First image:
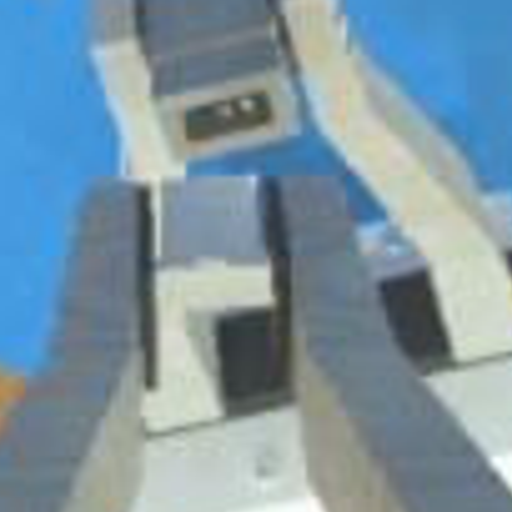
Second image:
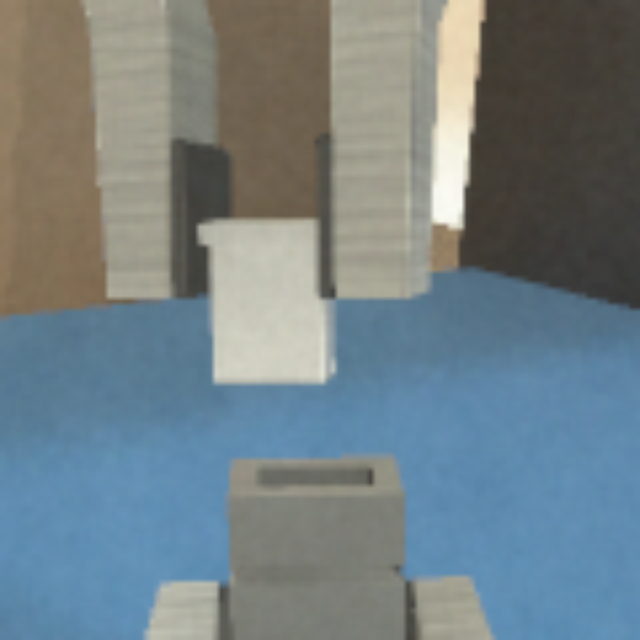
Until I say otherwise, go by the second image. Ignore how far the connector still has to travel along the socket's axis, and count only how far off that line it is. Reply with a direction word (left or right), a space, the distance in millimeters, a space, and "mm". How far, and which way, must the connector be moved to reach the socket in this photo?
right 4.0 mm

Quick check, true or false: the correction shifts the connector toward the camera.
False

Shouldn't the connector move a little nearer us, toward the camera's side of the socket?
No

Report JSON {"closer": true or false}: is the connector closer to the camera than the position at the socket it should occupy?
{"closer": true}
